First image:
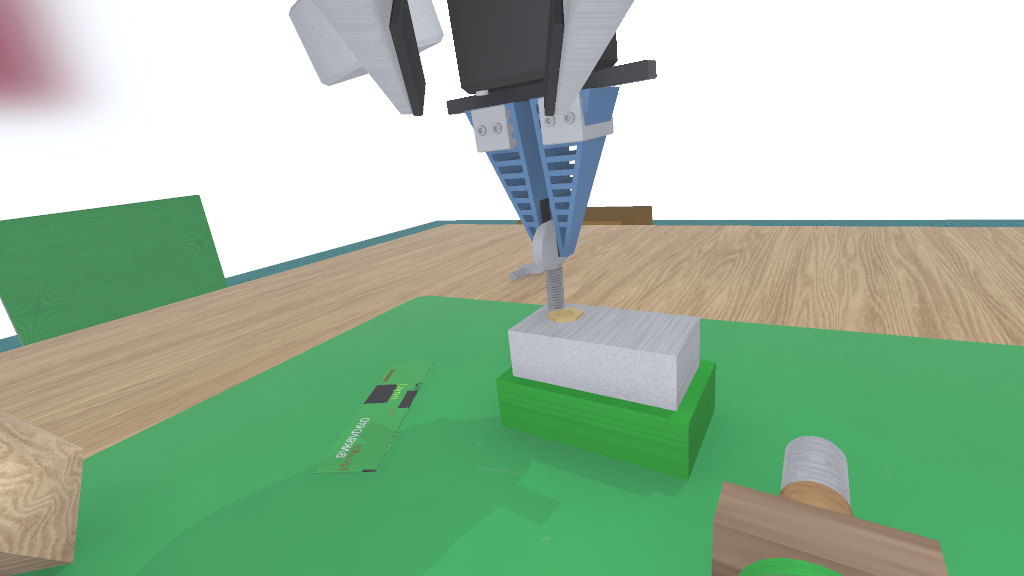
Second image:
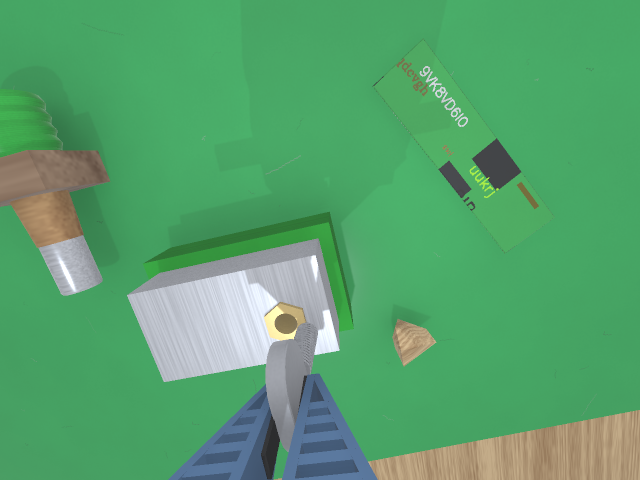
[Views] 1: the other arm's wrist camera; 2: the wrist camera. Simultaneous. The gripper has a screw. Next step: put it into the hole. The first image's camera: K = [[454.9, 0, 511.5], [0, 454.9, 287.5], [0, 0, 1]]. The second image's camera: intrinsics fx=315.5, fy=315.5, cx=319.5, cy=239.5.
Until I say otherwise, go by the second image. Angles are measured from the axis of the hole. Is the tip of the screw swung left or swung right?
It's swung right.

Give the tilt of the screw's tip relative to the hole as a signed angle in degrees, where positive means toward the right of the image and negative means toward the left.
+3°

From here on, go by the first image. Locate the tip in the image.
(556, 307)

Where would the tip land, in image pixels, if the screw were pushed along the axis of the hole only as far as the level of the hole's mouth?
(556, 308)

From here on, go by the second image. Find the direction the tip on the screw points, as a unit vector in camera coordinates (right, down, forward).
[0.09, -0.25, 0.96]

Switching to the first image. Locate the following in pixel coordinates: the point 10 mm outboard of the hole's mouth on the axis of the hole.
(563, 291)

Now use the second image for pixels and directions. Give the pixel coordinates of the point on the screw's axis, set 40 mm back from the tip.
(285, 423)

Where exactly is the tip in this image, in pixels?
(307, 332)

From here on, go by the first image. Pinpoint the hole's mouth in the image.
(564, 313)

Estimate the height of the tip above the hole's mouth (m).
0.0003 m

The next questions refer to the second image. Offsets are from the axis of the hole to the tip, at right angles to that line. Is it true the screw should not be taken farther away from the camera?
Yes

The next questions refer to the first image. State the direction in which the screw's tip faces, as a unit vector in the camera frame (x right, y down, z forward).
[0.08, 0.94, 0.34]

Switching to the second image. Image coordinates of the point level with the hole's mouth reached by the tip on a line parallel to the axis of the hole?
(307, 331)

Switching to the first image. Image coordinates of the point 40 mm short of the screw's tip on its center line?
(551, 222)

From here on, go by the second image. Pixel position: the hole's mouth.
(285, 323)

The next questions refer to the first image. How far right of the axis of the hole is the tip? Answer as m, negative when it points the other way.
-0.0038
